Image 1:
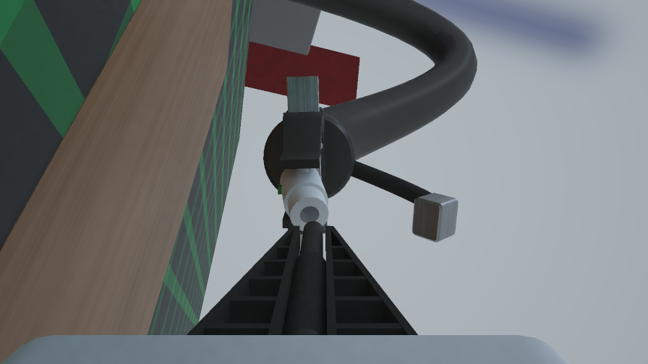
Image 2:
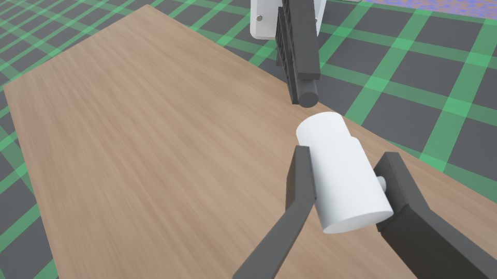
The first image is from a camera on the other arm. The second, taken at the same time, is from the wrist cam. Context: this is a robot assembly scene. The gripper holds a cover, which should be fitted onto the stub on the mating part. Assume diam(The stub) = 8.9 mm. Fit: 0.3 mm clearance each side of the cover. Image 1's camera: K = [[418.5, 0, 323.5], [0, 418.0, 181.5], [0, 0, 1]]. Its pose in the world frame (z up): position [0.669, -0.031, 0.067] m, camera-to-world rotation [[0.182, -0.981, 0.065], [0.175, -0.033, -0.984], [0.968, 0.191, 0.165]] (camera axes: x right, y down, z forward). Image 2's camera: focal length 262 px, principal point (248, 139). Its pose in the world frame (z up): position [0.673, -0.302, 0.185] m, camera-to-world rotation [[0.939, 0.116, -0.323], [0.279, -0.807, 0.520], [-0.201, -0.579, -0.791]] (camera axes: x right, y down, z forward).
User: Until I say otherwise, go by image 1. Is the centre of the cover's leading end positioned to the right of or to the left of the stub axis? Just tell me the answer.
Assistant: Left

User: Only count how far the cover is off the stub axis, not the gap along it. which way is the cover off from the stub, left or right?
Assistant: left

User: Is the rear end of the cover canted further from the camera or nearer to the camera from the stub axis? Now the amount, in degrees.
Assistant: 12° nearer

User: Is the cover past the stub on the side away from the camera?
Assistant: No

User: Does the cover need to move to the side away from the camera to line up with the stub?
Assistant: Yes

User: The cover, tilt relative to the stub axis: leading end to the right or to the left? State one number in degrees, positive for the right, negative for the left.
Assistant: 11

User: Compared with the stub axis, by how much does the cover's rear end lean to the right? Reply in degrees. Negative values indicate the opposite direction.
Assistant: -11

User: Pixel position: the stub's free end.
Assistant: (313, 230)

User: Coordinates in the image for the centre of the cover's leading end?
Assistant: (309, 214)

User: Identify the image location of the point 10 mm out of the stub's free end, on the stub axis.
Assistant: (313, 223)

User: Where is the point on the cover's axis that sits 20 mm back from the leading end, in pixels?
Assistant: (304, 196)

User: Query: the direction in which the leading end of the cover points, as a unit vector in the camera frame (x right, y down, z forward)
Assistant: [0.17, 0.41, -0.89]

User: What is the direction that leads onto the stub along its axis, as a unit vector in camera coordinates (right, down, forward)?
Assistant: [0.00, 0.20, -0.98]

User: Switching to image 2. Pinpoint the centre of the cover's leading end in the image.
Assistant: (318, 126)

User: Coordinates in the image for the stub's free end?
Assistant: (308, 100)

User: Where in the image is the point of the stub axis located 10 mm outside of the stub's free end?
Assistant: (311, 115)

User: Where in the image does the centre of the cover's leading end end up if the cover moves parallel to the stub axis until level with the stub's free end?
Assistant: (314, 104)

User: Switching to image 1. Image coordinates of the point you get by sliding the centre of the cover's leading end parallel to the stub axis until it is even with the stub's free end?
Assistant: (308, 223)

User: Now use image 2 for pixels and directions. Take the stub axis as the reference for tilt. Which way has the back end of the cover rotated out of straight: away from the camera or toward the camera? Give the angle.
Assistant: Away from the camera, 14°

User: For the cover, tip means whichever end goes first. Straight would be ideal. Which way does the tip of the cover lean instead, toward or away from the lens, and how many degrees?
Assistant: Toward the lens, 14°
